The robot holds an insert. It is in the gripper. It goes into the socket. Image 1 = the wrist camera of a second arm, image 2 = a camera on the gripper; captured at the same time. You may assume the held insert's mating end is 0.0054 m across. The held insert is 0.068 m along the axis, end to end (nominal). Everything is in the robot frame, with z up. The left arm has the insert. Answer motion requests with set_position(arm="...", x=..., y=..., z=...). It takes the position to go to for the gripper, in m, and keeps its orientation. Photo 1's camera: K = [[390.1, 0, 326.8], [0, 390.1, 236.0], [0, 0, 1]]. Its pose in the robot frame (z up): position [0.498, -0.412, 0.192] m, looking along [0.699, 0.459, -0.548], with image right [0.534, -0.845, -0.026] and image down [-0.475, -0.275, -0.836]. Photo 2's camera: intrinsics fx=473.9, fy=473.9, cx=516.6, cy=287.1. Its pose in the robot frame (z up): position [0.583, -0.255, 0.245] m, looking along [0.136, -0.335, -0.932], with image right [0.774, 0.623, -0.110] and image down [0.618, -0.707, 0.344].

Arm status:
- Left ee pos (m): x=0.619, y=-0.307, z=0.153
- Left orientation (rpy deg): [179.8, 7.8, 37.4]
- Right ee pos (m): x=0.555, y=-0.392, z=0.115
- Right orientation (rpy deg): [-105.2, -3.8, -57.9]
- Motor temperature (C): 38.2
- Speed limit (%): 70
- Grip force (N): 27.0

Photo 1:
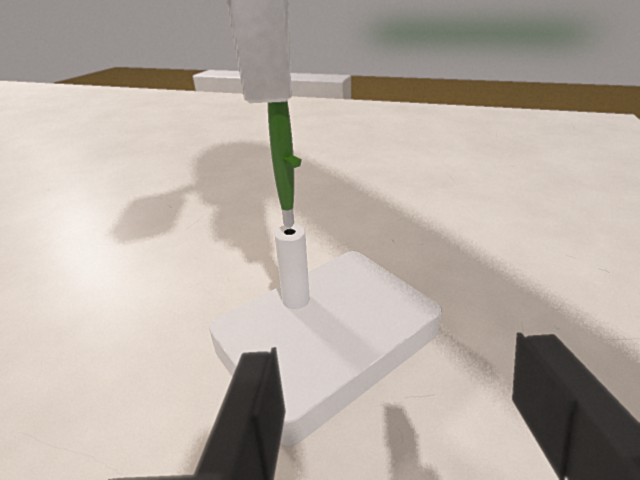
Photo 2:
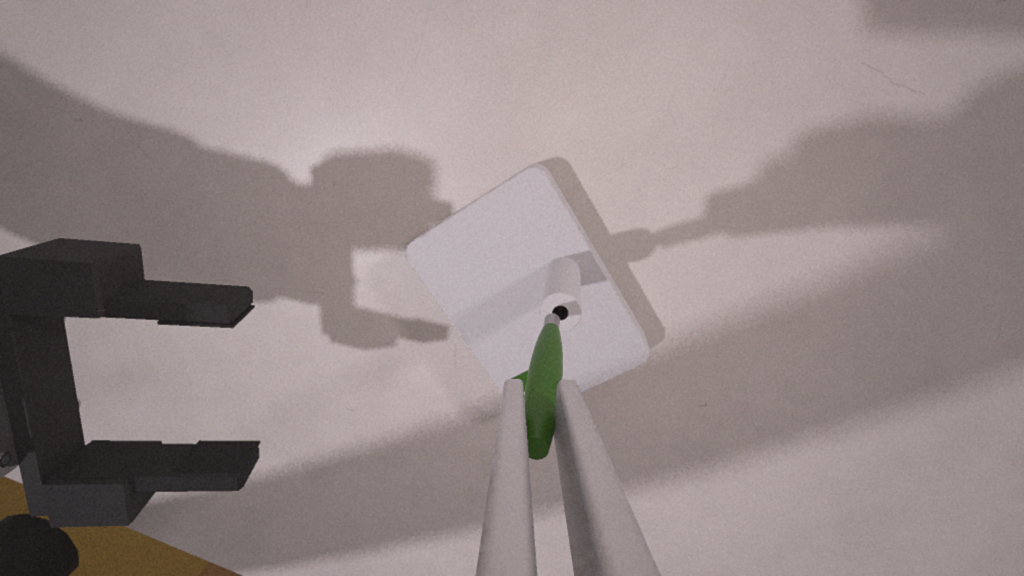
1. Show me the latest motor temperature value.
38.2 C
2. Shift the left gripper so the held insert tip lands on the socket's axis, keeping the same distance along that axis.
set_position(arm="left", x=0.621, y=-0.305, z=0.153)
